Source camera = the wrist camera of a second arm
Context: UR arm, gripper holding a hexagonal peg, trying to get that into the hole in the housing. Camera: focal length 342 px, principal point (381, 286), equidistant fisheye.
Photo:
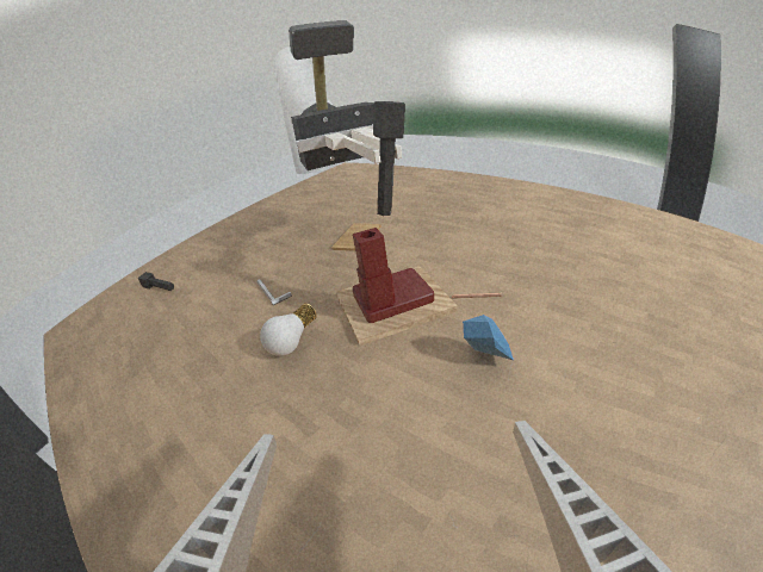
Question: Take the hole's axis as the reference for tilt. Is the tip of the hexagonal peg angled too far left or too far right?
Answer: Too far left
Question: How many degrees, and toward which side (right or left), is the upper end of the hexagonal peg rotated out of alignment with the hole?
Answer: 10° to the right
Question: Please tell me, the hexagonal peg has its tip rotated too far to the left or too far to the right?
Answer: Too far to the left.
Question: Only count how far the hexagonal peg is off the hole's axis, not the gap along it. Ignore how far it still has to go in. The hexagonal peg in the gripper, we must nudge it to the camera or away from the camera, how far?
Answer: To the camera, 4.6 mm.
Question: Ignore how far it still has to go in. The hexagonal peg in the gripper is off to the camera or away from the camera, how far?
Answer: Away from the camera, 4.6 mm.
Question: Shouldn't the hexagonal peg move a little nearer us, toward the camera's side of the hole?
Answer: Yes
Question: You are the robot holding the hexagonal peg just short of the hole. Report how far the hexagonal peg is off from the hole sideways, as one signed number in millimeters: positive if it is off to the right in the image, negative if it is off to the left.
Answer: +14.8 mm
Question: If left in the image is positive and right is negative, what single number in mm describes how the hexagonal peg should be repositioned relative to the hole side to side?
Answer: +14.8 mm
